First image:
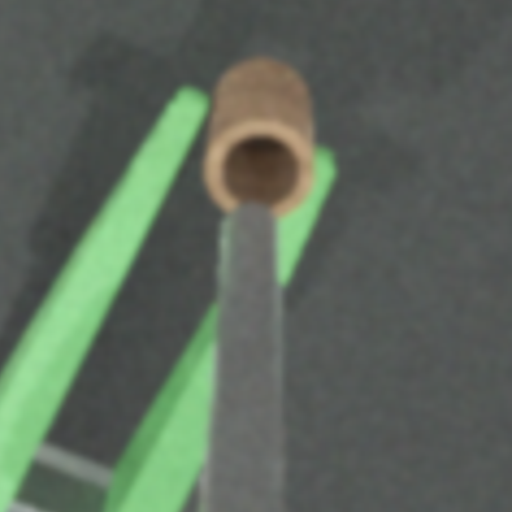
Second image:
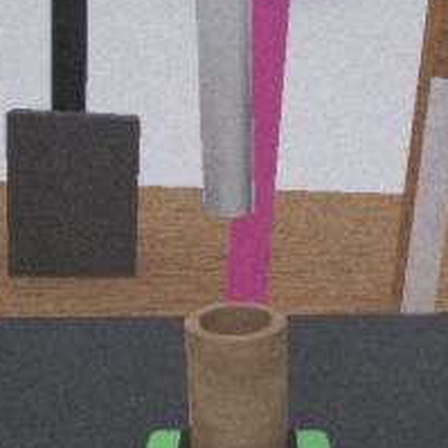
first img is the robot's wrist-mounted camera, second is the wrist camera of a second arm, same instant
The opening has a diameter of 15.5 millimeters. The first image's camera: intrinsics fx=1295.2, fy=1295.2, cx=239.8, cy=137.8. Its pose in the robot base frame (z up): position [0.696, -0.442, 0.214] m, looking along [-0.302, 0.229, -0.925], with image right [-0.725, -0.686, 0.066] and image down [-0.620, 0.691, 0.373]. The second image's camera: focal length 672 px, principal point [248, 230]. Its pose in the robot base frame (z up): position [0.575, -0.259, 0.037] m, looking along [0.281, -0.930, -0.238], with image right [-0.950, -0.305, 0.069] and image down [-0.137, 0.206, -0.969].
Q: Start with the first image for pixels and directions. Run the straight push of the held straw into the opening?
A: Yes. It's lined up and straight, so guide it straight in.
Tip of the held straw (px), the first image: [251, 228]
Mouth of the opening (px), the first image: [260, 171]
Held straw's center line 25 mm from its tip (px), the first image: [249, 295]
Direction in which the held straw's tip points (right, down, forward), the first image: [0.02, -0.35, 0.93]
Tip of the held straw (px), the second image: [228, 211]
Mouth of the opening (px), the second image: [235, 320]
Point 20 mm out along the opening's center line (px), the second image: [233, 226]
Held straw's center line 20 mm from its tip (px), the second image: [226, 107]
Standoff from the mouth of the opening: 23.4 mm
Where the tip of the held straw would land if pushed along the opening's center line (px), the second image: [231, 323]
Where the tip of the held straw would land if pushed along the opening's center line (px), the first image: [253, 177]

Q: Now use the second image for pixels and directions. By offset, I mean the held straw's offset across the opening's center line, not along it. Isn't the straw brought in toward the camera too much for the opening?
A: Yes

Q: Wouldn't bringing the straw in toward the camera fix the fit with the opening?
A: No
